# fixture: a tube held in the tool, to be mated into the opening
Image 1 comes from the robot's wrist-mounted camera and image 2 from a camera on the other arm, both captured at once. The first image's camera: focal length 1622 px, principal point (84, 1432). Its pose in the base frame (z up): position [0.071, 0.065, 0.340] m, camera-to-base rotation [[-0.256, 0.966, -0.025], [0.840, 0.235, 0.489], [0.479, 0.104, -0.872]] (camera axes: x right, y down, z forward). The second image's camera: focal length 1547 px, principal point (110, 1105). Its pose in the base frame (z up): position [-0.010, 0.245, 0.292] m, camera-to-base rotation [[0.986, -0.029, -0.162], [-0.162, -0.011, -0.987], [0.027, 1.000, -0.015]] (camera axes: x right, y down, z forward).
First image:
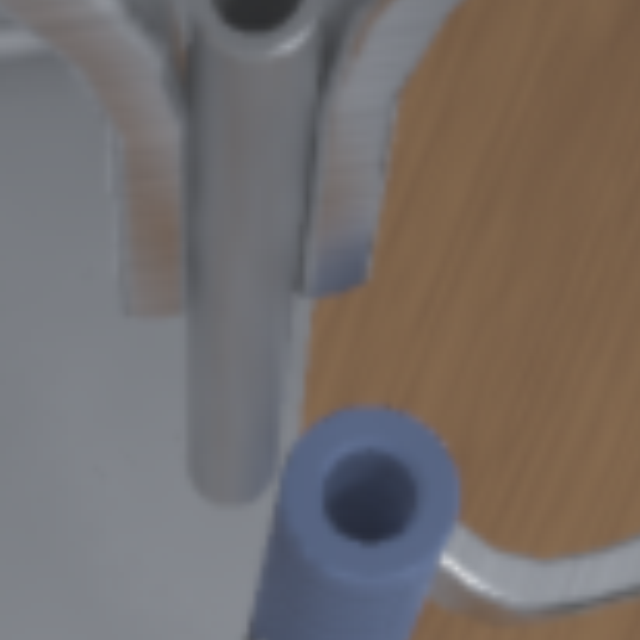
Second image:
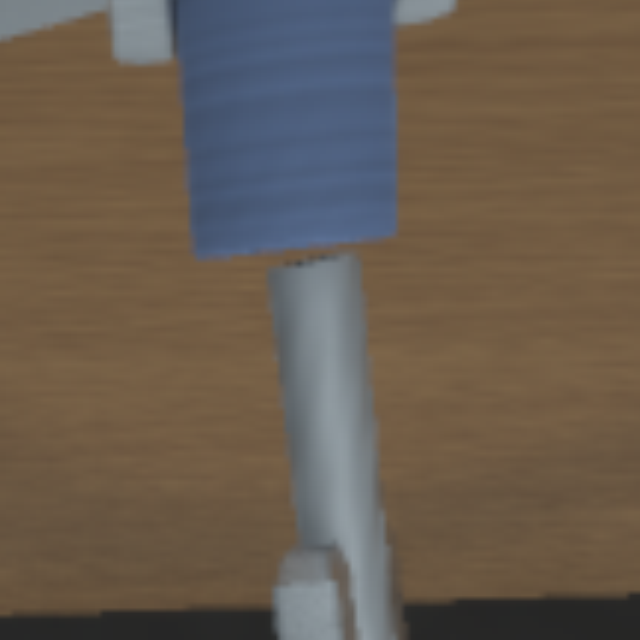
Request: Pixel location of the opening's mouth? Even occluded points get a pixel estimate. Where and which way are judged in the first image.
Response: (370, 491)
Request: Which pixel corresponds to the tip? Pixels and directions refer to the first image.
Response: (232, 461)
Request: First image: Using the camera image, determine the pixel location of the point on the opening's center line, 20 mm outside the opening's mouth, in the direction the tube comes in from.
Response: (424, 318)
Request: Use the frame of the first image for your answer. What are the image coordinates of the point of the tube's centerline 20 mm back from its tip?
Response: (240, 299)
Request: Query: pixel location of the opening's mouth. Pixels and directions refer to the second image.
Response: (294, 248)
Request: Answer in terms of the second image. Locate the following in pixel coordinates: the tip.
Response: (312, 260)
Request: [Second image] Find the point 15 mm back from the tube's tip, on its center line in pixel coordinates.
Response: (333, 458)
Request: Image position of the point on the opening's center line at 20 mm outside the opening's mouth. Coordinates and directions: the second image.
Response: (305, 534)
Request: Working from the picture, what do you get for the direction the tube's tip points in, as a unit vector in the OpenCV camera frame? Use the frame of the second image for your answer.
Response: [-0.19, -0.85, -0.50]
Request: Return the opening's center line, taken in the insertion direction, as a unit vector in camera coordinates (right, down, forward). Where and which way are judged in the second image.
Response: [-0.10, -0.88, -0.47]
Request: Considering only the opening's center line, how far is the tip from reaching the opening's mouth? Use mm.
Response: 0.9 mm
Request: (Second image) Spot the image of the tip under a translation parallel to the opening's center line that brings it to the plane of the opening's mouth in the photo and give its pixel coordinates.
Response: (311, 247)
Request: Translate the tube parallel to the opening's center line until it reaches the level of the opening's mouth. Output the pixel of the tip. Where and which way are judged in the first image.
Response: (231, 468)
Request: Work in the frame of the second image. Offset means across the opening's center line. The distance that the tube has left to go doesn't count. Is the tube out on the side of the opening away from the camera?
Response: Yes
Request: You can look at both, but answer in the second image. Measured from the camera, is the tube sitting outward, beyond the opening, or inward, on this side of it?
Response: Outward
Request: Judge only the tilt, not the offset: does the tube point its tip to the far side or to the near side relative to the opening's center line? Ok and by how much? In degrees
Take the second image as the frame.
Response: 3° to the near side
